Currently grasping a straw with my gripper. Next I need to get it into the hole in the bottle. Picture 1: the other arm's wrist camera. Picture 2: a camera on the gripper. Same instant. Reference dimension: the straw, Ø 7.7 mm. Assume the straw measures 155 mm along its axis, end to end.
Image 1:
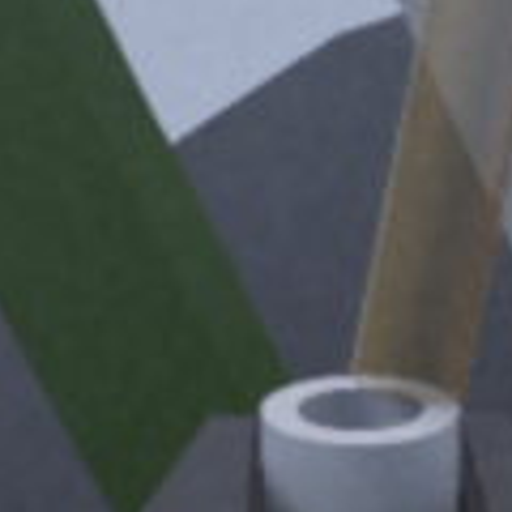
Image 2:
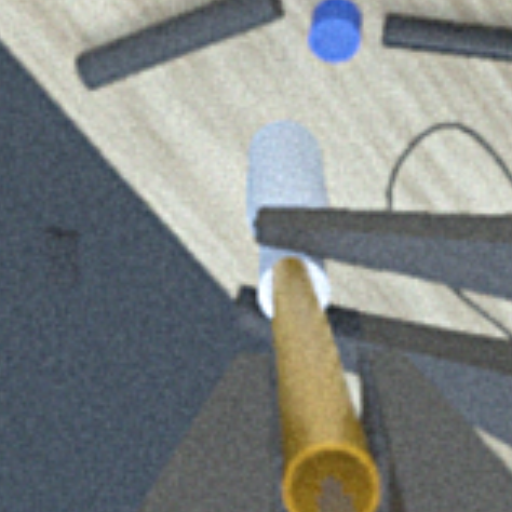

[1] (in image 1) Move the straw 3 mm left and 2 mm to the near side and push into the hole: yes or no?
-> No. Tilt the straw's tail end 11 deg left and 3 deg to the near side, pivoting on its tip. Then make that move, and guide it straight in.
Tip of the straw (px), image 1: (406, 387)
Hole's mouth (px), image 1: (360, 408)
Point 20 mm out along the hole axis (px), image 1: (359, 111)
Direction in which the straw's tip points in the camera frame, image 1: [-0.20, 0.95, 0.23]
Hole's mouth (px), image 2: (293, 292)
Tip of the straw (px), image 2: (290, 276)
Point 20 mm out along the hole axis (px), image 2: (296, 328)
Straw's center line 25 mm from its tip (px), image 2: (293, 292)
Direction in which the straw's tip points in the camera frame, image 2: [-0.10, -0.08, 0.99]
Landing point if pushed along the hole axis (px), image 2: (290, 275)
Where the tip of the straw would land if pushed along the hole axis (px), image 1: (406, 400)
